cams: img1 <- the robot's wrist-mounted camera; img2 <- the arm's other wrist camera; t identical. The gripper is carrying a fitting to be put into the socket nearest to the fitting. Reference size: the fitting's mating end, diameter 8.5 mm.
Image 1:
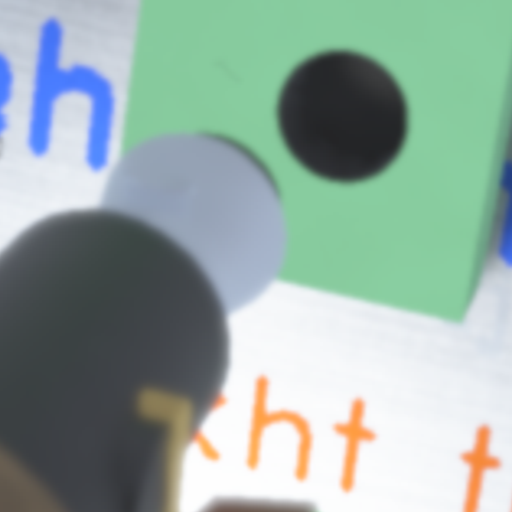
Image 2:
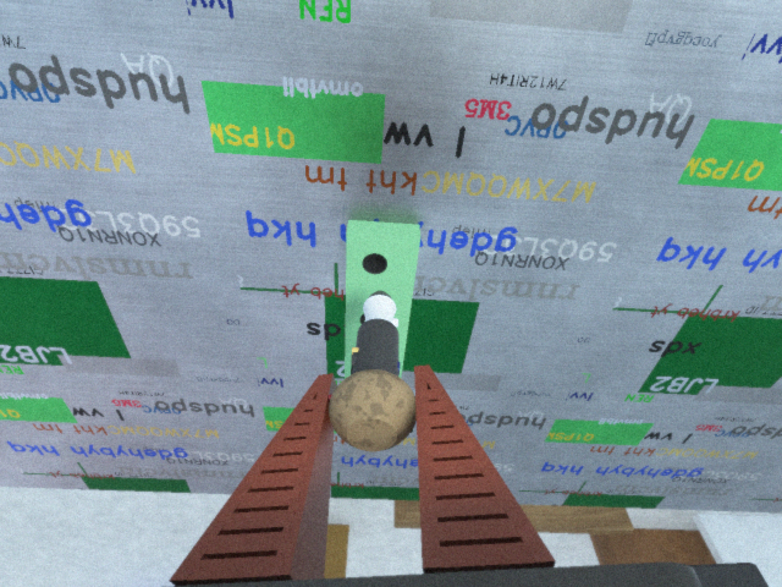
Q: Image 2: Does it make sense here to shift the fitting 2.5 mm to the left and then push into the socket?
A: Not yet. Tilt the fitting's tail end 5° further from the camera, pivoting on its tip. Then make that move, and push it straight in.
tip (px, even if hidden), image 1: (226, 184)
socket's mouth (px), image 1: (342, 116)
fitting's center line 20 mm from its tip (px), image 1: (115, 320)
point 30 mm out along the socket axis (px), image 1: (220, 235)
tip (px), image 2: (380, 297)
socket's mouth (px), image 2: (374, 264)
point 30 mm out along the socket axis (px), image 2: (372, 315)
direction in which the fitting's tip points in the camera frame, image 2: [0.01, -0.55, 0.83]
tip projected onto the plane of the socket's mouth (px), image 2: (381, 263)
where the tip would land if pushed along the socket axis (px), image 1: (308, 112)

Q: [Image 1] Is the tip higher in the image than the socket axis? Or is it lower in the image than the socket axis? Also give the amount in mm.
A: 0.3 mm higher

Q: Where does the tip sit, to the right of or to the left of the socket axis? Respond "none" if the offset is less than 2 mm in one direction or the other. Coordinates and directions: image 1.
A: left

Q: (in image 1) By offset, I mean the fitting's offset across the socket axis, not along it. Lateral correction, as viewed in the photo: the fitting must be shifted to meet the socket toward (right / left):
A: Right
